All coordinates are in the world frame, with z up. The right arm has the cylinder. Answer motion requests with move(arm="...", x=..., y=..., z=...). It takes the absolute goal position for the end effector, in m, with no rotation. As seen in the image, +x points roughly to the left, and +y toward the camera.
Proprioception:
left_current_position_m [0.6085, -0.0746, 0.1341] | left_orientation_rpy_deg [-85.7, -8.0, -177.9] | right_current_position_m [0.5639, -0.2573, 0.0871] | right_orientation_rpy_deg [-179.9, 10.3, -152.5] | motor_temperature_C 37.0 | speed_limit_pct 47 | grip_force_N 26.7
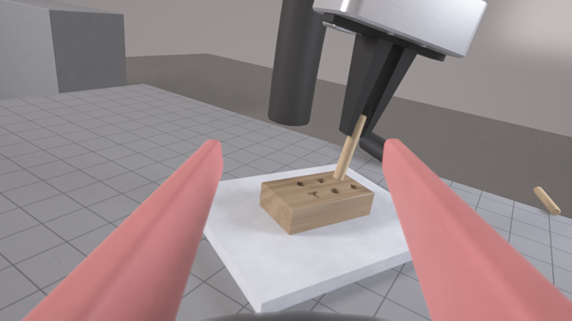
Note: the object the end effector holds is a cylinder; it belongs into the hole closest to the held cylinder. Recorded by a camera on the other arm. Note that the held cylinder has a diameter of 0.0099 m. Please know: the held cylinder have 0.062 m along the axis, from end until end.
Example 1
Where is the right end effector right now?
[0.5639, -0.2573, 0.0871]

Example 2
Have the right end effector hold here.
move(arm="right", x=0.5639, y=-0.2573, z=0.0871)
